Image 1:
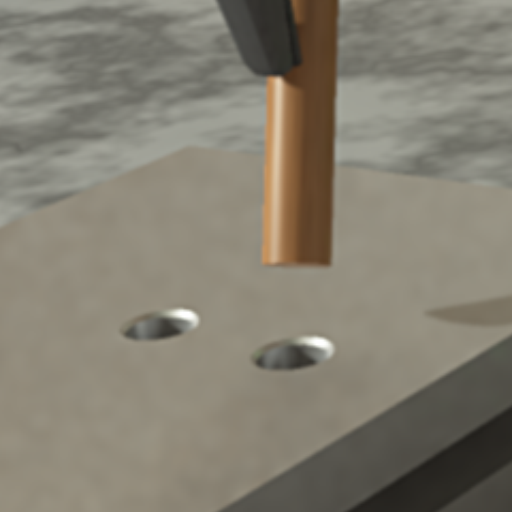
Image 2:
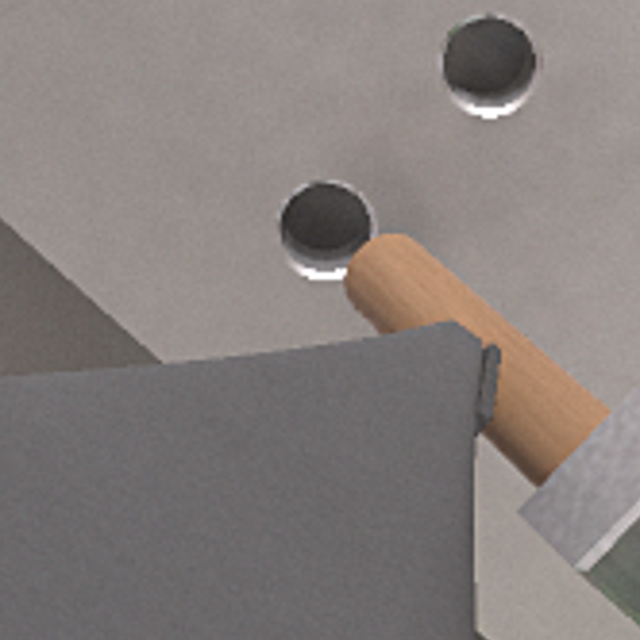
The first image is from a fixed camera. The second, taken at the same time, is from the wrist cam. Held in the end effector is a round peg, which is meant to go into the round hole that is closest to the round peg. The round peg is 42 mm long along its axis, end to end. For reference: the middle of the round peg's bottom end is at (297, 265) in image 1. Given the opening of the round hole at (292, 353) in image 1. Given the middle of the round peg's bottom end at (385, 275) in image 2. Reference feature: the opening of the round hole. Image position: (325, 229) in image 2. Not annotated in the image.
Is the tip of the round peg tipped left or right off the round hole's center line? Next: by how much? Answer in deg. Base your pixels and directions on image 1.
left, 9°
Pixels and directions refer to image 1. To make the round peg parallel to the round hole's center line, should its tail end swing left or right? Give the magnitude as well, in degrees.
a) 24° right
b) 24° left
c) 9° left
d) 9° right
c
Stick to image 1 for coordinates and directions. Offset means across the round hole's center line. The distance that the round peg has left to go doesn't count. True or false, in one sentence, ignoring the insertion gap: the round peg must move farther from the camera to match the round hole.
False, it must not move farther from the camera.
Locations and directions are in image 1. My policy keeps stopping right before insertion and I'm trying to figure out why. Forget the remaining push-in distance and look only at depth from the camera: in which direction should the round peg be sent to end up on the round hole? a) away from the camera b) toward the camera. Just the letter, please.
b
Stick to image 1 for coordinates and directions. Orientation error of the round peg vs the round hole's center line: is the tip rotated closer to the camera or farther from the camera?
closer
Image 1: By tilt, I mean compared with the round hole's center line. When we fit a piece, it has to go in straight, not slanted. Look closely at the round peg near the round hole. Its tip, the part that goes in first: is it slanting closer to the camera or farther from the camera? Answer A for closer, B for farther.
A
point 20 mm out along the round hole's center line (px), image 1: (266, 162)
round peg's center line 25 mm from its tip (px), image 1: (303, 16)
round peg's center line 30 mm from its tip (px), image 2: (584, 459)
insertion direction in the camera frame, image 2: [-0.14, -0.25, 0.96]
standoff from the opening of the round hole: 7.6 mm
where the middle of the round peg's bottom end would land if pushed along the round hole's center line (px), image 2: (382, 249)
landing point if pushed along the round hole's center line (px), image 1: (306, 335)
